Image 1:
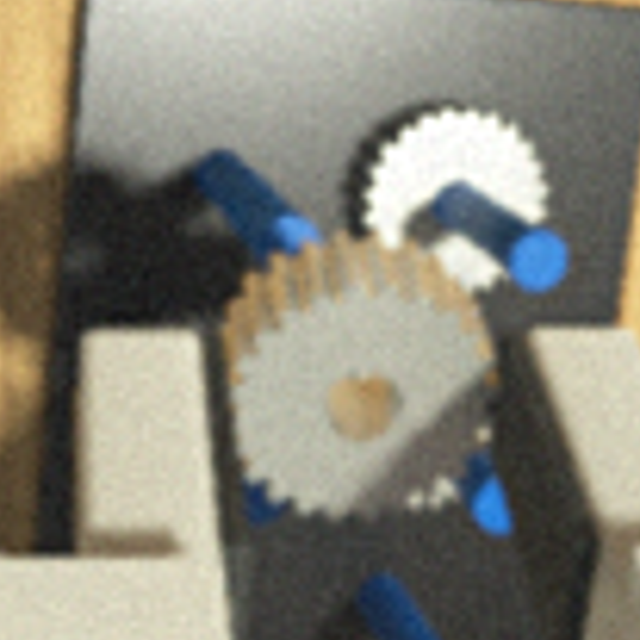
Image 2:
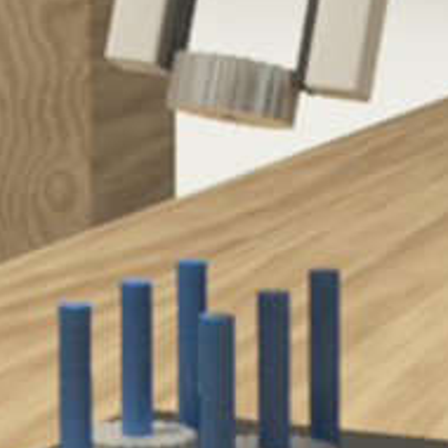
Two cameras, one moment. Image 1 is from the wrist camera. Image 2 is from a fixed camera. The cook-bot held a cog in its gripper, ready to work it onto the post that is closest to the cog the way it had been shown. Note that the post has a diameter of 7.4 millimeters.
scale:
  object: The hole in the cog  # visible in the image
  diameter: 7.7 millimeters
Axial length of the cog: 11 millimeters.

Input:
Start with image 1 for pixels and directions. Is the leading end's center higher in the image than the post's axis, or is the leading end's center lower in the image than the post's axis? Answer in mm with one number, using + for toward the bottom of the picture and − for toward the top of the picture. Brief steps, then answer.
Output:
Leading end at (349, 348), post at (289, 246)
Gap along the axis ≈ 41.4 mm
Pushed straight on, it lands at (265, 252)
Its miss has a component of 5.7 px toward the bottom of the picture
Scale that way ≈ 8.03 px/mm
Offset = 5.7 / 8.03 = 0.7 mm
=> 0.7
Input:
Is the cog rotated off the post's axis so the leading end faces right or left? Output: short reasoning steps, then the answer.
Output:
Leading end at (349, 348)
10 mm back along its center line: (361, 401)
If it were straight, that would be at (374, 377)
The difference has a component of 11.1 px left
At about 10.07 px/mm, that's 11.1 / 10.07 = 1.1 mm
Its rear end leans asin(1.1 / 10) = 6° that way, so its leading end points right
=> Right
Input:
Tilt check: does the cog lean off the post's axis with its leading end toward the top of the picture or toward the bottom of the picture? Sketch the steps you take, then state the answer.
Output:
Leading end at (349, 348)
10 mm back along its center line: (361, 401)
If it were straight, that would be at (374, 377)
The difference has a component of 25.4 px toward the bottom of the picture
At about 9.94 px/mm, that's 25.4 / 9.94 = 2.6 mm
Its rear end leans asin(2.6 / 10) = 15° that way, so its leading end points toward the top of the picture
=> Up
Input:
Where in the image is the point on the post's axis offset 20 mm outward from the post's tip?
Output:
(327, 287)
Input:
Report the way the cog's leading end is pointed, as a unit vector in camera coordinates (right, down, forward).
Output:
[0.00, -0.44, 0.90]
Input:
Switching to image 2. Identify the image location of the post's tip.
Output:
(217, 315)
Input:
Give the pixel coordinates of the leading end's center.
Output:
(230, 117)
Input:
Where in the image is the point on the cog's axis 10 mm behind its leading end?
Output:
(238, 69)
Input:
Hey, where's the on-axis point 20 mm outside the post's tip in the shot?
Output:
(216, 219)
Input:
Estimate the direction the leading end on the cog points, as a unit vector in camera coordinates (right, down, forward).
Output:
[-0.19, 0.97, -0.14]
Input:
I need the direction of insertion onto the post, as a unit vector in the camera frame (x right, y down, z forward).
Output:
[0.01, 1.00, 0.05]
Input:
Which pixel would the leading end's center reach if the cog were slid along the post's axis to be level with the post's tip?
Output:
(231, 316)
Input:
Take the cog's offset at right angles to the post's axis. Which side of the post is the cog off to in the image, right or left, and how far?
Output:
Right, 3.0 mm
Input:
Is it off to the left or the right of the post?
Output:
right
